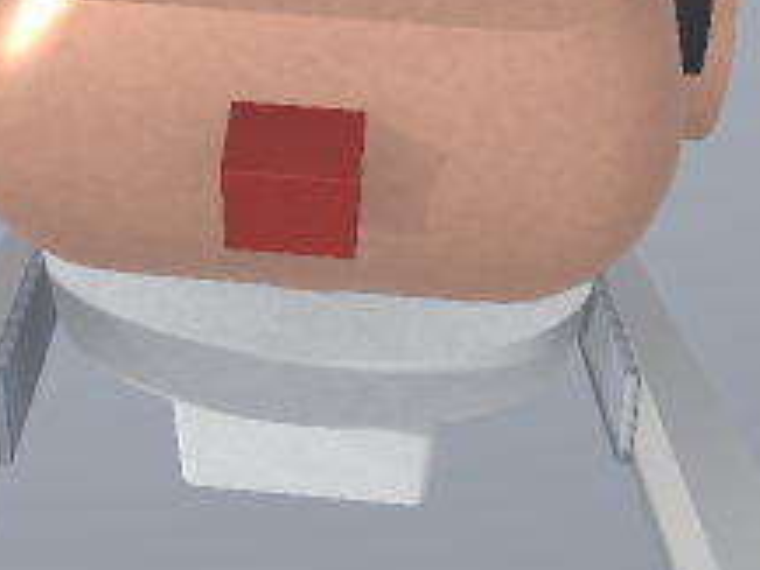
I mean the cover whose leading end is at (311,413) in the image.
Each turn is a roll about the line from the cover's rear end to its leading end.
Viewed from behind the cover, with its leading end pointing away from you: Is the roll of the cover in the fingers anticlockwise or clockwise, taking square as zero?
clockwise
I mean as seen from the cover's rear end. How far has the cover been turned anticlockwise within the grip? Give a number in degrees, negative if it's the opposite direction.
-5
